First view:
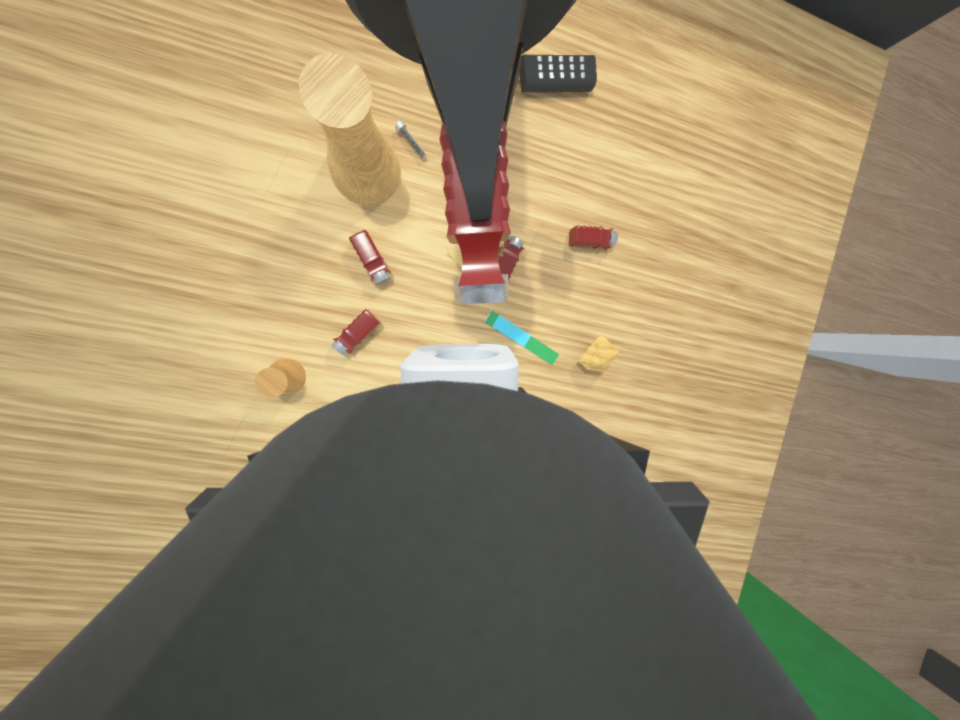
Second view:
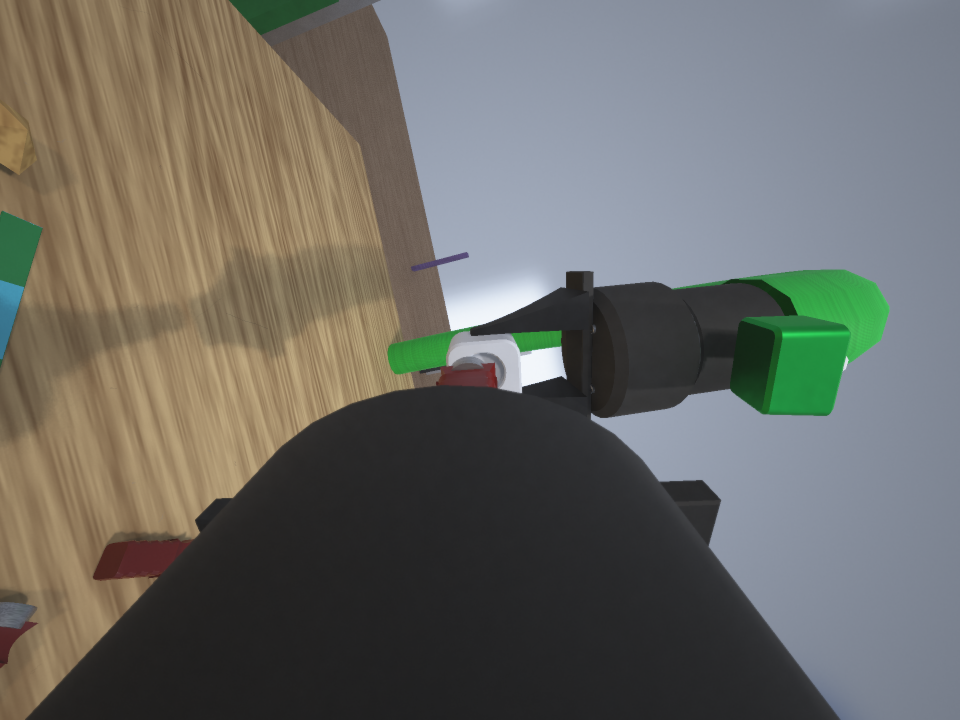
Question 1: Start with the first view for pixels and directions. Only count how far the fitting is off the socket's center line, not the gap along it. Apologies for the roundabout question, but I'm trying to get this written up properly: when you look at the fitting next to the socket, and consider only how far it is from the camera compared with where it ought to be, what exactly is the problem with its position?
It's too far from the camera
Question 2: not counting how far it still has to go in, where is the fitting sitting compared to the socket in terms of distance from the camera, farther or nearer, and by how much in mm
farther, 6.0 mm
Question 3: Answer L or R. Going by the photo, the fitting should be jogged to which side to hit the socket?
L
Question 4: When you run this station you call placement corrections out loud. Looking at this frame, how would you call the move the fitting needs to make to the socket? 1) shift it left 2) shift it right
1
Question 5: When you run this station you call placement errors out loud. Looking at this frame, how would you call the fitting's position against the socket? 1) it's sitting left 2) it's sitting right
2
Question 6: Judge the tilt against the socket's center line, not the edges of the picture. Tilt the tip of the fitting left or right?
Left
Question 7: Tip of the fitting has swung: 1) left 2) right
2
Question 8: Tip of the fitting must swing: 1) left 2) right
1
